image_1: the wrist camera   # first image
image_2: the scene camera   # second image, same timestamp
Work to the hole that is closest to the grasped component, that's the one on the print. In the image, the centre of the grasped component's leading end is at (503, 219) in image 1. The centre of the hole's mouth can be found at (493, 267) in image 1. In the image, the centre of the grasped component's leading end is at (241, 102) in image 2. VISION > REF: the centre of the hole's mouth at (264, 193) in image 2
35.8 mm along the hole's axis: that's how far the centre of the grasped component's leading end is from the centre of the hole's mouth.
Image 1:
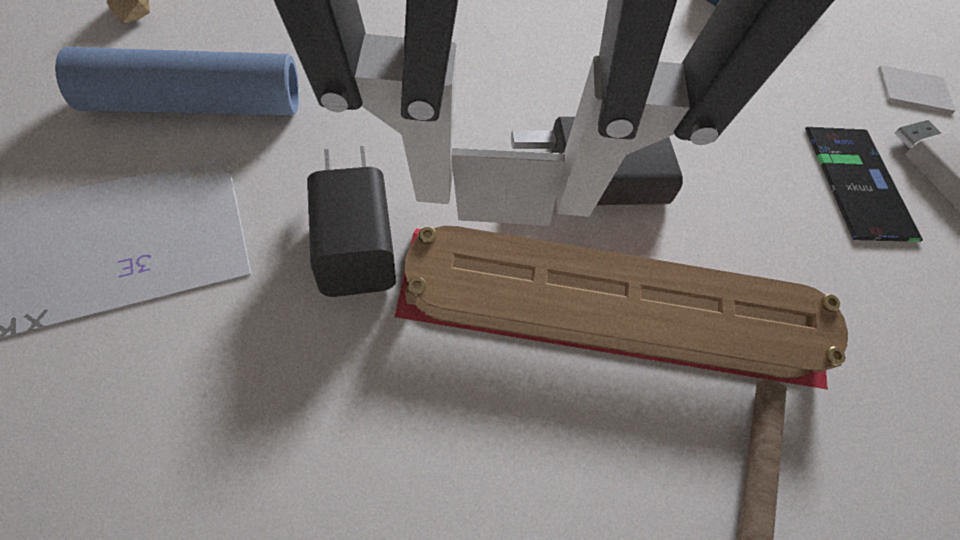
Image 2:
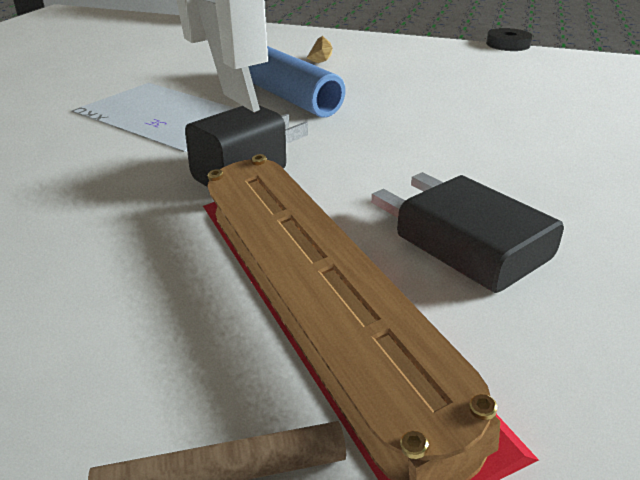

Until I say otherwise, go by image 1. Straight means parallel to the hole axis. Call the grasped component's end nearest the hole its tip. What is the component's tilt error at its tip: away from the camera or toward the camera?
The tip is off by 2° away from the camera.
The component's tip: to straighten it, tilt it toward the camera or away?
Toward, by 2°.
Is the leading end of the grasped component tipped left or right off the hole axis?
Right
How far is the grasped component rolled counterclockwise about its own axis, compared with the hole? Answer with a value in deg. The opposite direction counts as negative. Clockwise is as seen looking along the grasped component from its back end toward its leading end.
5
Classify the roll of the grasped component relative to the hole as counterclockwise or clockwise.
Counterclockwise
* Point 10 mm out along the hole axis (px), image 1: (496, 255)
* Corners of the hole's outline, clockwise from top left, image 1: (454, 255), (533, 268), (531, 279), (452, 266)
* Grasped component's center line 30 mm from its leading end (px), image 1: (507, 159)
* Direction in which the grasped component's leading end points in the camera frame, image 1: [0.01, 0.35, 0.94]
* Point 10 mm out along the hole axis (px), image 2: (259, 170)
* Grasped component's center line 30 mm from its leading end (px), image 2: (213, 7)
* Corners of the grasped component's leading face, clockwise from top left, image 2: (224, 95), (229, 92), (259, 110), (253, 112)
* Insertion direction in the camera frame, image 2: [0.13, 0.79, 0.60]
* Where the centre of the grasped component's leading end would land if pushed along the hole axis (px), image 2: (261, 194)
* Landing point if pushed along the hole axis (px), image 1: (492, 270)
